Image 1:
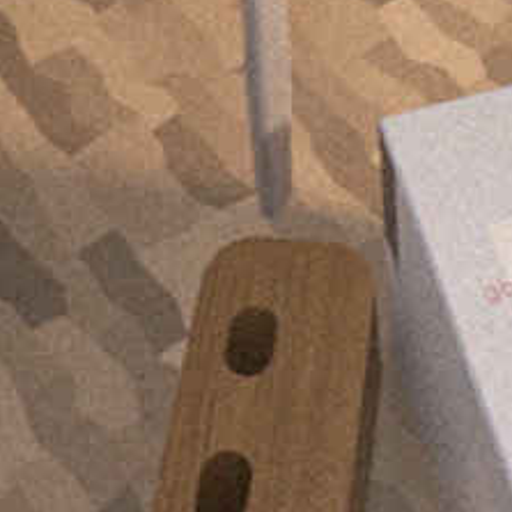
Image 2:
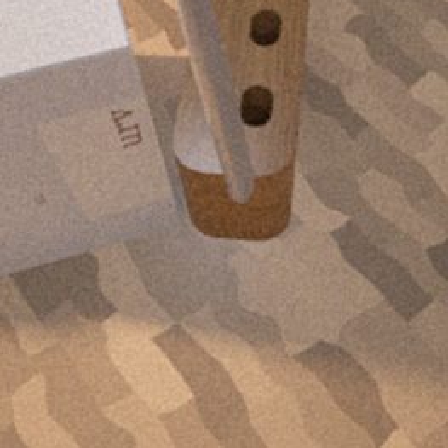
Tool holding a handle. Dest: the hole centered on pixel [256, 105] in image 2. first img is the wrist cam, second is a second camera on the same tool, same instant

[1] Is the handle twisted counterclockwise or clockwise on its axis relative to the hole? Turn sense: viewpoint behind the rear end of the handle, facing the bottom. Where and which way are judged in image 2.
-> clockwise
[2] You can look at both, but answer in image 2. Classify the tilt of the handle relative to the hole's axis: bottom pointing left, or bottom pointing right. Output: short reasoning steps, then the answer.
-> Bottom at (244, 195)
50 mm back along its center line: (200, 27)
If it were straight, that would be at (235, 56)
The difference has a component of 33.9 px left
At about 5.91 px/mm, that's 33.9 / 5.91 = 5.7 mm
Its rear end leans asin(5.7 / 50) = 7° that way, so its bottom points right
Final answer: right
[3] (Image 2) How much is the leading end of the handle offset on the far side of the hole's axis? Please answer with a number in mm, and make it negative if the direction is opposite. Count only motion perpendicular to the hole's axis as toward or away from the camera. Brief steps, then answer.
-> Image 2: bottom at (244, 195), hole at (256, 105)
Image 1: bottom at (276, 208), hole at (251, 340)
Let g be the gap along the axis, d the offset away from image 2's camera, and s the offset to the right in image 2
s ≈ -3.8 mm
In image 2 it looks -20.6 mm out along the axis: 0.58 g + 0.82 d + 0.02 s = -20.6
In image 1 it looks 20.3 mm out along the axis: 0.42 g - 0.84 d + 0.34 s = 20.3
Solving: g = 0.6 mm, d = -25.4 mm
Final answer: -25.4
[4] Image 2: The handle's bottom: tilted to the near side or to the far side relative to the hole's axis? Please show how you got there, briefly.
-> If it were straight, the handle would be seen about 28° from end-on
It's seen about 37° from end-on
Its rear end leans 37 - 28 = 9° to the far side, so its bottom points to the near side
Final answer: near side
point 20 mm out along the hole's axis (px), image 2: (254, 53)
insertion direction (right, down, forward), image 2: [0.01, 0.45, 0.90]
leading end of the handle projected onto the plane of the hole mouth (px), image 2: (244, 196)
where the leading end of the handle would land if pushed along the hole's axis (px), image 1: (276, 209)
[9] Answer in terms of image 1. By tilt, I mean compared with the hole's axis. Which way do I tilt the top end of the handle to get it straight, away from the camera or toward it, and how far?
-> Away from the camera, 10 degrees
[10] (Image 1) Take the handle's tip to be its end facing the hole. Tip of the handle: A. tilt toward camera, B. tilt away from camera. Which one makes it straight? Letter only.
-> A
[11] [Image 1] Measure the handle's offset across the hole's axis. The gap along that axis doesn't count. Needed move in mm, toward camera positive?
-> 23.2 mm
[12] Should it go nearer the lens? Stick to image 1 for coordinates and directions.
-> Yes
